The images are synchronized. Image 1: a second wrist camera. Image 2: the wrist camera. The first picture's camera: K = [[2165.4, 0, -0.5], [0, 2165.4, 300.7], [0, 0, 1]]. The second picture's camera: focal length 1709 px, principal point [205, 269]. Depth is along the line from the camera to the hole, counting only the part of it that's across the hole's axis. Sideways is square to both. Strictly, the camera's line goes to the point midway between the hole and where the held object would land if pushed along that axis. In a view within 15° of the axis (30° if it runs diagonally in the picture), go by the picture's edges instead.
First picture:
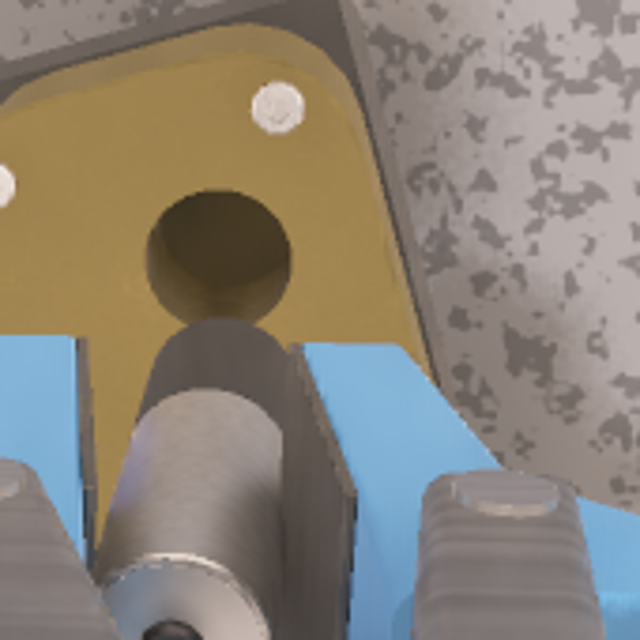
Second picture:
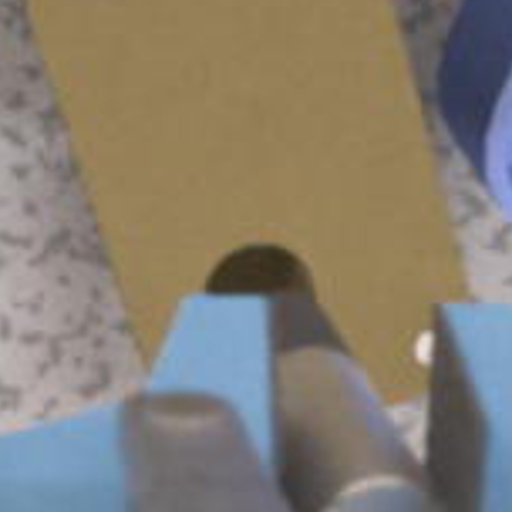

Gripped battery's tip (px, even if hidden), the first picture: [223, 386]
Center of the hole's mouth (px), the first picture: [218, 261]
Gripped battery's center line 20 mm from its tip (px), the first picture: [204, 486]
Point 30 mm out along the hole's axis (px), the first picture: [190, 373]
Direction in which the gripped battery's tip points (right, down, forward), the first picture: [0.16, -0.27, 0.95]
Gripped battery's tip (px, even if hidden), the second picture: [278, 345]
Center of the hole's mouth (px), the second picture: [259, 298]
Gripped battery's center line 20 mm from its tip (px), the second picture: [318, 424]
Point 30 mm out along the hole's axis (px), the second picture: [310, 397]
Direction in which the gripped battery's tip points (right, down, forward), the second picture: [-0.12, -0.27, 0.96]
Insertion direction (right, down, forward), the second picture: [-0.12, -0.27, 0.96]
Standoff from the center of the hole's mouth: 23.8 mm
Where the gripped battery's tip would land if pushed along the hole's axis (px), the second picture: [241, 273]
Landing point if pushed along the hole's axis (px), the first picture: [240, 296]
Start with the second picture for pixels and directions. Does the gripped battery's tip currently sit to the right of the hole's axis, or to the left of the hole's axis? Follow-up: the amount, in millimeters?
Left, 0.4 mm
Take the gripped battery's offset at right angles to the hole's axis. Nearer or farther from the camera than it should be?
nearer
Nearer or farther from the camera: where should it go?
farther
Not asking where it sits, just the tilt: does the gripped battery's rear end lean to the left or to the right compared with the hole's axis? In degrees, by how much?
0°
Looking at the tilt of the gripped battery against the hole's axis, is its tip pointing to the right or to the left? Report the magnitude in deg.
0°
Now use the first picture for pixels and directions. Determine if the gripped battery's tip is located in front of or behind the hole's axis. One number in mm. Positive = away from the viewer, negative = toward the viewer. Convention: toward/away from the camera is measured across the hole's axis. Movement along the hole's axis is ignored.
2.5
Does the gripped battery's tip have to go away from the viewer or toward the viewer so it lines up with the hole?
Toward
